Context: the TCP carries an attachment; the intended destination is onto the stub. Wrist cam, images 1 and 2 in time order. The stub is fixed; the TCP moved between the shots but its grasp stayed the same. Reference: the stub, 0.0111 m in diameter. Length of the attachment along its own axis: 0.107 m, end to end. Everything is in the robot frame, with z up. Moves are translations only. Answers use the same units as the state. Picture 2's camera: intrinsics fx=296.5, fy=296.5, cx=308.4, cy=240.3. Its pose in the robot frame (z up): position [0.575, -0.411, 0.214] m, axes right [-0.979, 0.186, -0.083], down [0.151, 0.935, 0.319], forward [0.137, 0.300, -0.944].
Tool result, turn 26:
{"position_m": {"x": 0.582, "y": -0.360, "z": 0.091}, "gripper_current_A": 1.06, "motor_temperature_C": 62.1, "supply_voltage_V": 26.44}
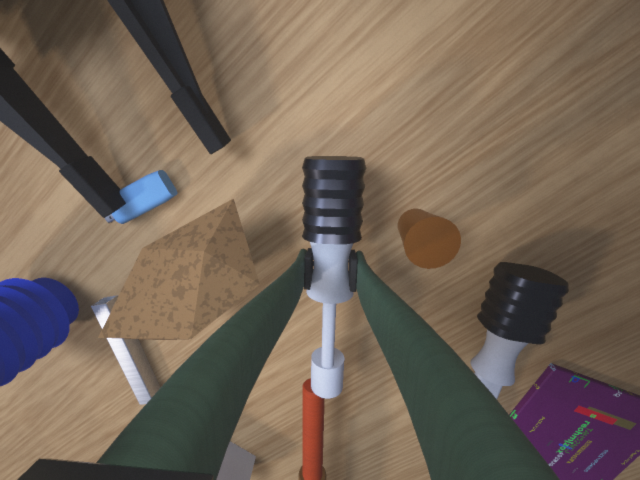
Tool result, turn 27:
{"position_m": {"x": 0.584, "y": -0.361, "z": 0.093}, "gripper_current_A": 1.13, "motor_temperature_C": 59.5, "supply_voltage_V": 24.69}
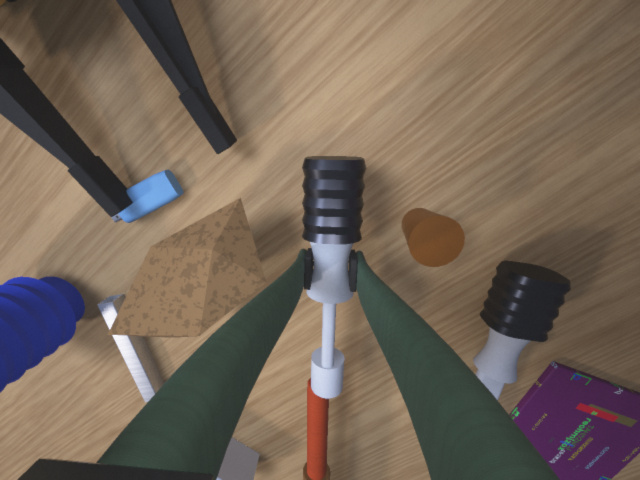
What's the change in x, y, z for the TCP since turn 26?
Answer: {"x": 0.002, "y": -0.001, "z": 0.002}
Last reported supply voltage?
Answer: 24.69 V
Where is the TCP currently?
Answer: {"x": 0.584, "y": -0.361, "z": 0.093}
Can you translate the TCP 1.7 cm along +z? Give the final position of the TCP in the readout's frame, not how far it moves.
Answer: {"x": 0.584, "y": -0.361, "z": 0.110}
